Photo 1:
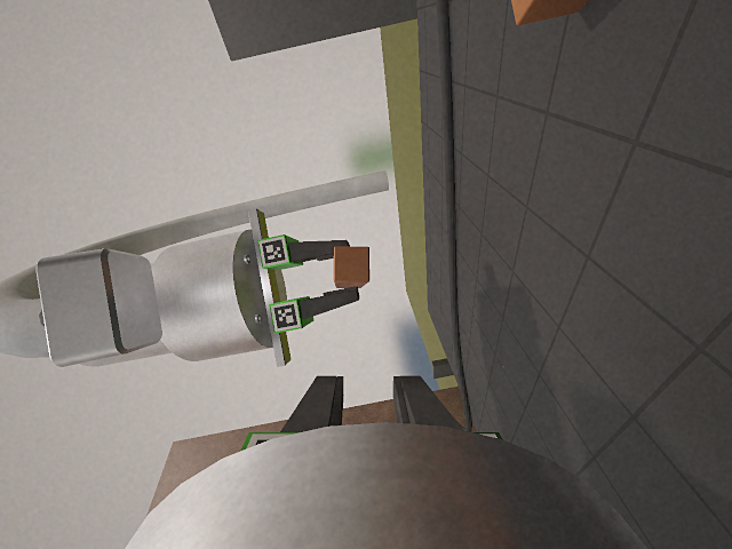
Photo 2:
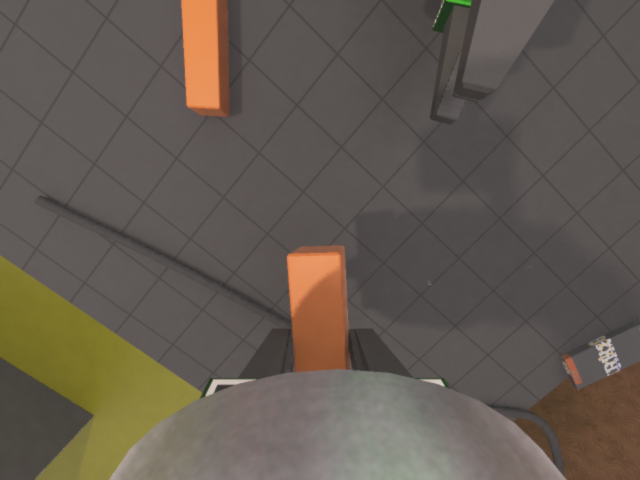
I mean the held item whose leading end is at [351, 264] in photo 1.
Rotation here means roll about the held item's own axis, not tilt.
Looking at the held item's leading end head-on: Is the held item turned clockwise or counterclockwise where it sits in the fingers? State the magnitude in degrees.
Clockwise, 11°
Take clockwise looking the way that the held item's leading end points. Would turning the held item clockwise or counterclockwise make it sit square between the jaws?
Clockwise
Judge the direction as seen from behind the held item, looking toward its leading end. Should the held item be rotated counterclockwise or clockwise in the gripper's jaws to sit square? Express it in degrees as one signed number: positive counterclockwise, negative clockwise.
-11
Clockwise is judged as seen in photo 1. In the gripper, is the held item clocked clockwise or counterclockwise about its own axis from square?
Clockwise
